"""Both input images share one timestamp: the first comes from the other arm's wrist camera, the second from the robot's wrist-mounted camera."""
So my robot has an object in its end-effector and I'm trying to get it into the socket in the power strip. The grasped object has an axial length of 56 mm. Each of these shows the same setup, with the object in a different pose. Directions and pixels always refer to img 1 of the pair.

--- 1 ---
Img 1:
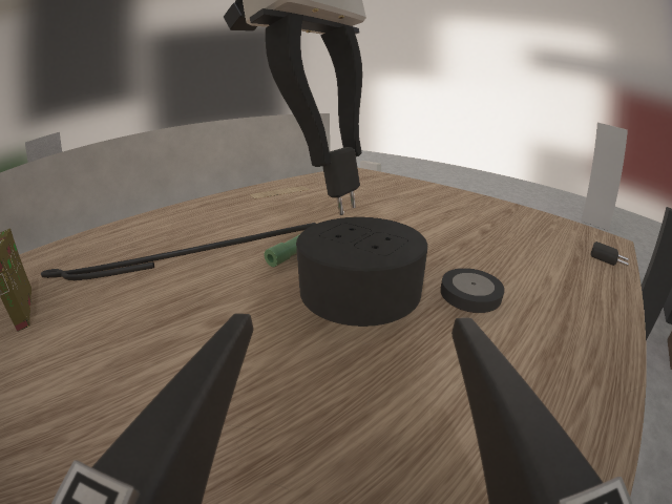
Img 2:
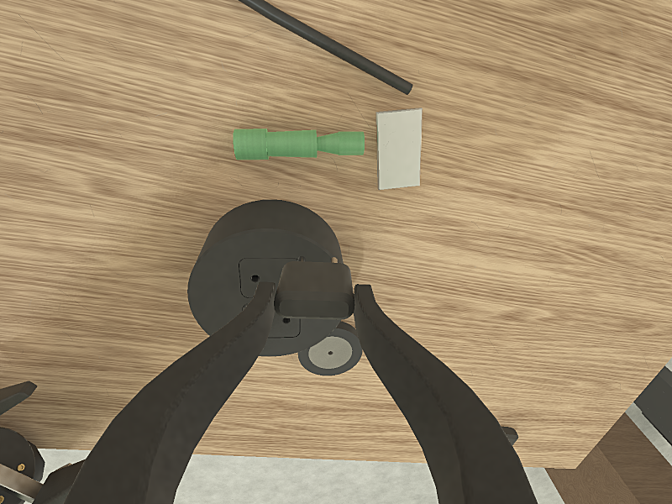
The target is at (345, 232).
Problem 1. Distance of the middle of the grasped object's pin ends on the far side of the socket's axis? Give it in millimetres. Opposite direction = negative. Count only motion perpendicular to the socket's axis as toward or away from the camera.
33.9
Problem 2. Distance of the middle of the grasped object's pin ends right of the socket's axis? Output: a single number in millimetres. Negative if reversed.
2.1
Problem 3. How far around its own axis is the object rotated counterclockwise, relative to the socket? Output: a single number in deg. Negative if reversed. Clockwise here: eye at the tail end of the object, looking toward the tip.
0
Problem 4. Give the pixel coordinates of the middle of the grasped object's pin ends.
(347, 211)
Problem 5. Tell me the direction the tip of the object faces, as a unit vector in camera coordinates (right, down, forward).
[0.17, 0.90, 0.40]

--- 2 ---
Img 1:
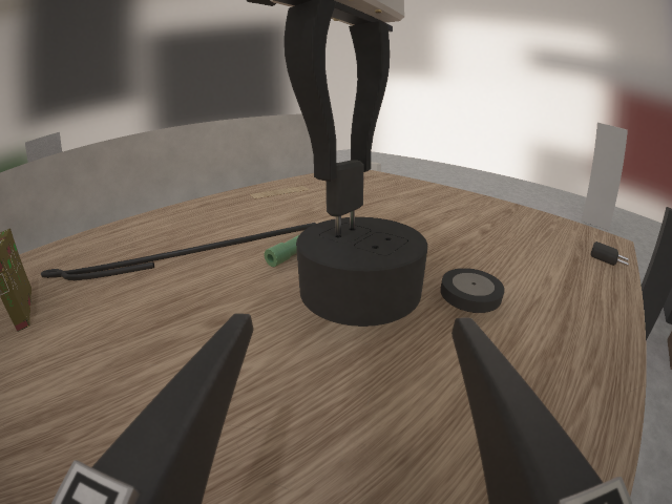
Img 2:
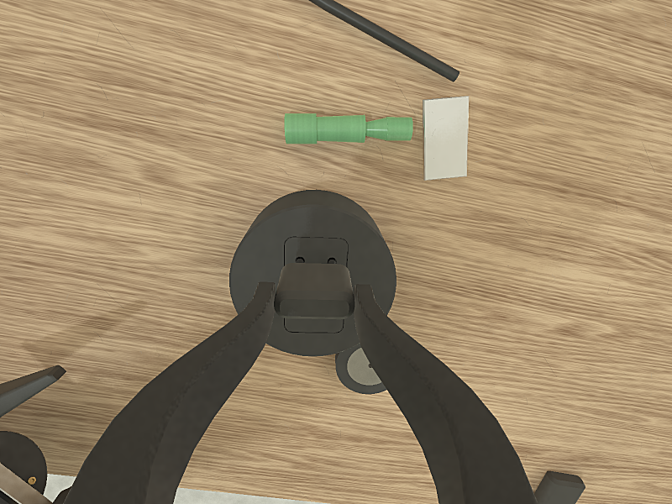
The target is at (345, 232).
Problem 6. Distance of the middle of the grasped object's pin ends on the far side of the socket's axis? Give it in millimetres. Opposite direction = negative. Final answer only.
0.0
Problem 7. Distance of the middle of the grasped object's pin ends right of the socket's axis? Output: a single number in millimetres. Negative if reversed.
0.0
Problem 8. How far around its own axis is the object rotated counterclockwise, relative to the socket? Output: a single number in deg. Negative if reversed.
0
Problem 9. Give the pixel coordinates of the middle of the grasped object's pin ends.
(345, 231)
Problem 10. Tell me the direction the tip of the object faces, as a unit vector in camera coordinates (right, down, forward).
[0.01, 0.90, 0.43]

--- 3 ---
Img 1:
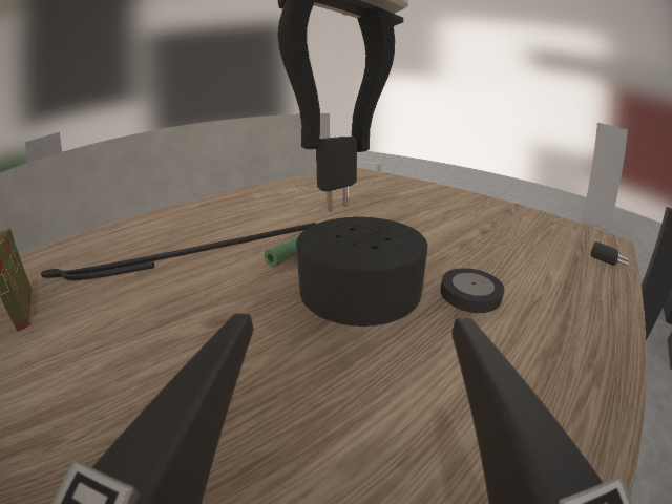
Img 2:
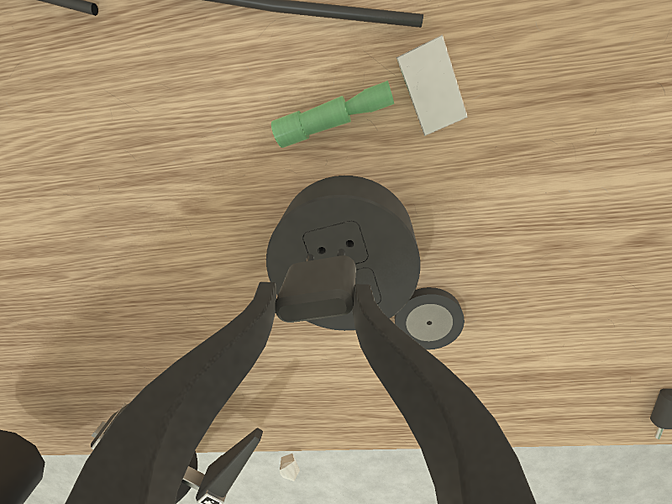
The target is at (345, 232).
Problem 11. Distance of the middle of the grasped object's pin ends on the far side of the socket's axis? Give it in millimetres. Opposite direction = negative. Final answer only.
1.8
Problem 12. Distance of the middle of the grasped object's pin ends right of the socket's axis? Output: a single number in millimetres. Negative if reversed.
-6.1
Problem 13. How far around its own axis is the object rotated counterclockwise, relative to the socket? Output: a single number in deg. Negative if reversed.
-4
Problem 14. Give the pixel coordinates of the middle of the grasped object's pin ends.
(337, 208)
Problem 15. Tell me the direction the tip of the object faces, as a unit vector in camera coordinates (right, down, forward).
[0.01, 0.90, 0.43]

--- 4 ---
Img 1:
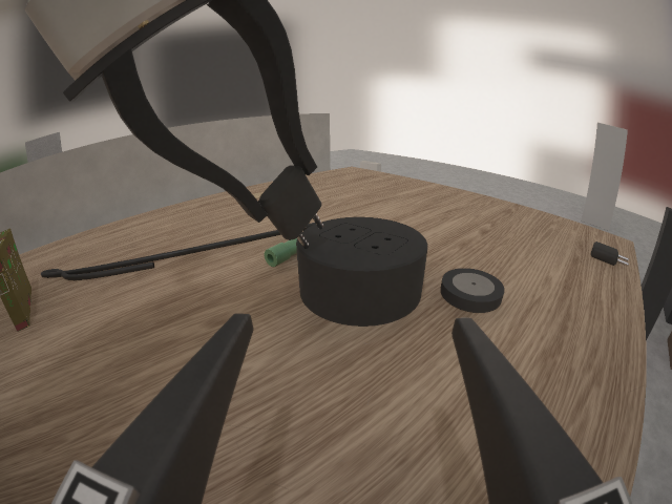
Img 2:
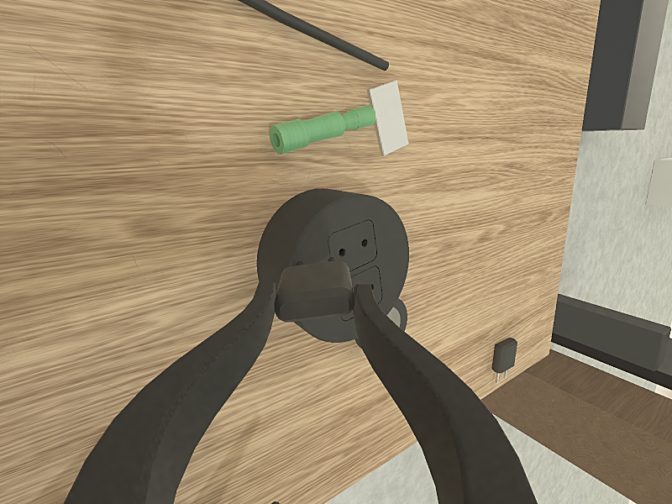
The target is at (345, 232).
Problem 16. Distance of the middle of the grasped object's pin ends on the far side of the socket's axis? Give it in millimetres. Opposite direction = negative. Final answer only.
-22.9
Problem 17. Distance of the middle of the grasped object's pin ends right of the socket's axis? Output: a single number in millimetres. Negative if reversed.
-24.1
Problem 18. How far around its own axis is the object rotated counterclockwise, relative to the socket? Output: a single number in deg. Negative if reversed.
-2
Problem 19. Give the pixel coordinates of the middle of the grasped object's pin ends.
(314, 237)
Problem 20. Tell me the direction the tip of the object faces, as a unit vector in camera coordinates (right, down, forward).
[0.36, 0.58, 0.73]

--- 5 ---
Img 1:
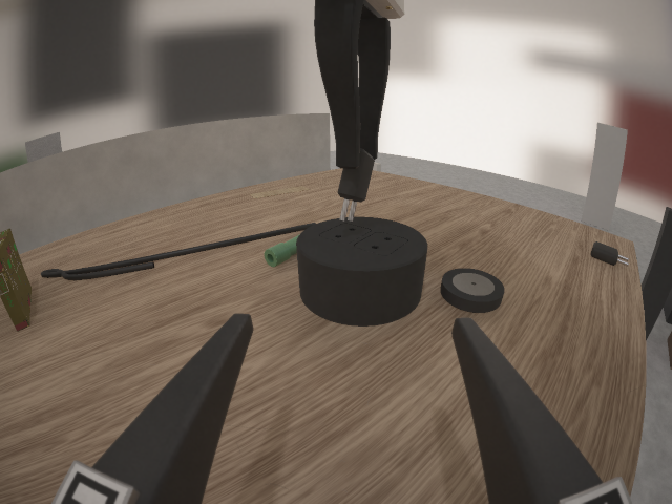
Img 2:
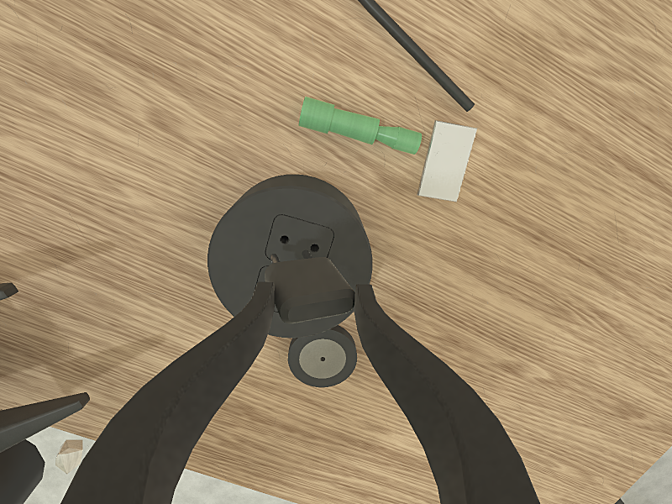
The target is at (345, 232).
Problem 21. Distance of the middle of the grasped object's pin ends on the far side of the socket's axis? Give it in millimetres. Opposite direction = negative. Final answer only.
-5.8
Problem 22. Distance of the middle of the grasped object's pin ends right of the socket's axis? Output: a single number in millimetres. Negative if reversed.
0.5
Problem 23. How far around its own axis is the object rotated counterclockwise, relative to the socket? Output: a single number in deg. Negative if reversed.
15
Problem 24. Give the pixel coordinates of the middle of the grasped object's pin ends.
(346, 221)
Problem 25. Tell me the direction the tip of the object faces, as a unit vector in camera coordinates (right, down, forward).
[-0.23, 0.96, 0.17]

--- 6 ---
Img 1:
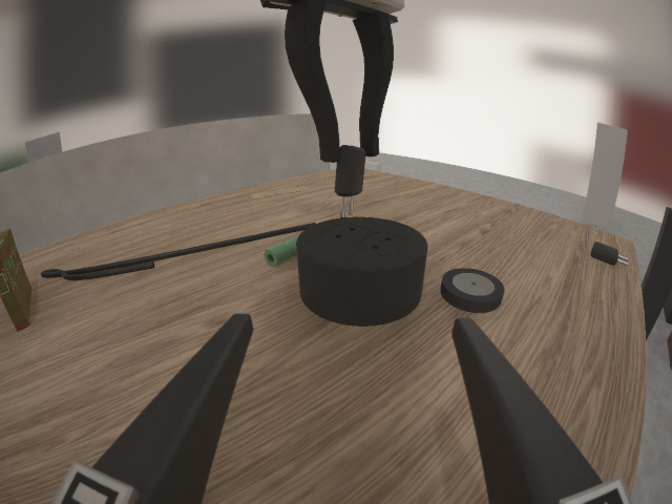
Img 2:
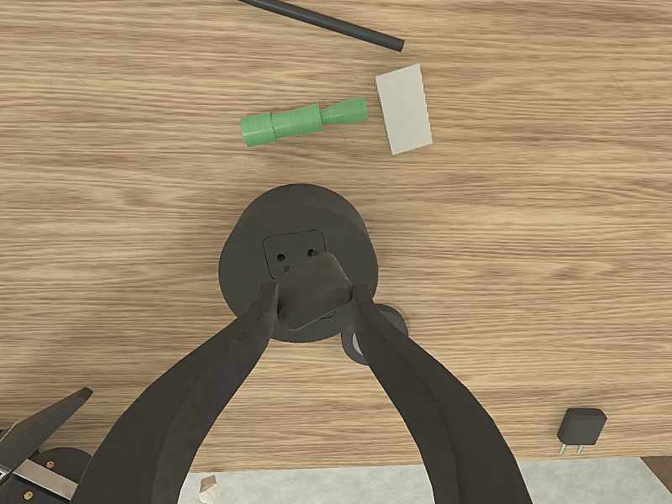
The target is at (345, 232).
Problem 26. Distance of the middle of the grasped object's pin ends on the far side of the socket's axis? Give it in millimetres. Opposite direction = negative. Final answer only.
4.2
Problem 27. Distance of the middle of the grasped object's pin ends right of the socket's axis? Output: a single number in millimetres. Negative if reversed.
0.9
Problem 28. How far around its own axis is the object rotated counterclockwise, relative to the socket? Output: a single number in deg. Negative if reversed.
17
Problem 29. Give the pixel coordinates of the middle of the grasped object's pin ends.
(346, 216)
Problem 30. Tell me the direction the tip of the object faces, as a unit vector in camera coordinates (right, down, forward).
[-0.09, 0.95, 0.29]
